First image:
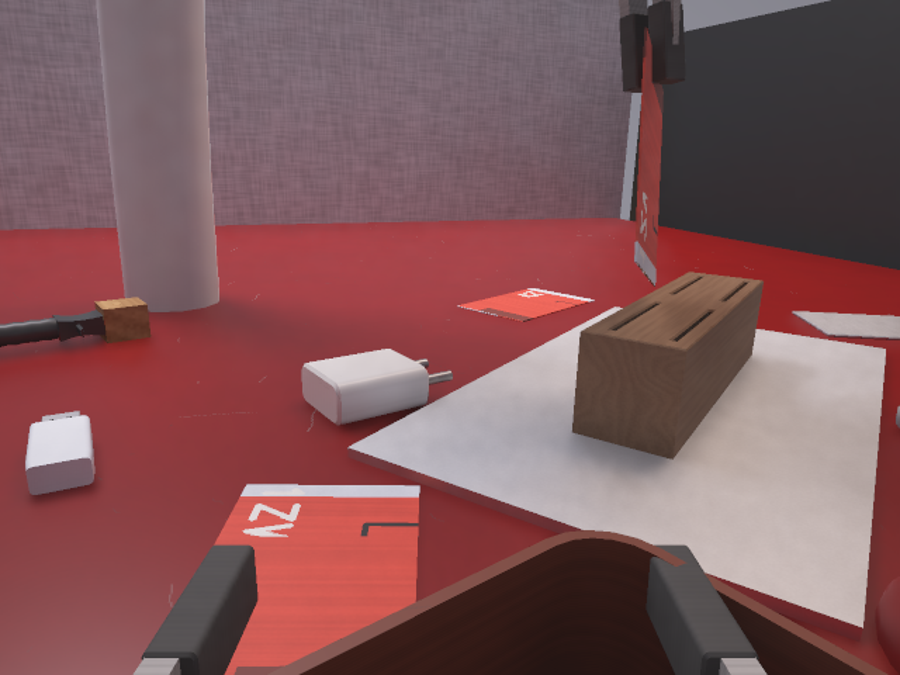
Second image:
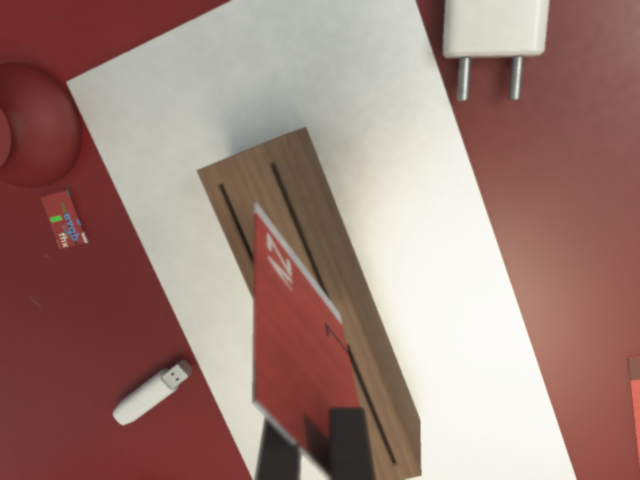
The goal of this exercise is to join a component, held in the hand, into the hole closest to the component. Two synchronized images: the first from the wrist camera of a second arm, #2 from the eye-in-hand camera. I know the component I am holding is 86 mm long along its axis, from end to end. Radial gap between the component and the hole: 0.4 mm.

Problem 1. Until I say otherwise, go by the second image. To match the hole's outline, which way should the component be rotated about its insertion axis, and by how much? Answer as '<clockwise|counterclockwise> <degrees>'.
clockwise 9
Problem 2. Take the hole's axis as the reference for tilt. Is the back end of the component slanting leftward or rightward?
It slants rightward.
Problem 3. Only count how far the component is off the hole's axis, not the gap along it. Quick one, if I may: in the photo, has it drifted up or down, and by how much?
Down, 6 mm
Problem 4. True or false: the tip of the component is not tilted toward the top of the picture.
False
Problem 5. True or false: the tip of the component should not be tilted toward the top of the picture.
True
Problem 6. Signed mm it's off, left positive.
-3 mm
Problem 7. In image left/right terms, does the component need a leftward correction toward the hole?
Yes
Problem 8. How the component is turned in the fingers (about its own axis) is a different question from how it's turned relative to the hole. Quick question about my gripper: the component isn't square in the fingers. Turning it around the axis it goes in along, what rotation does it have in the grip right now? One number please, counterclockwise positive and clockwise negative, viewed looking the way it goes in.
31°
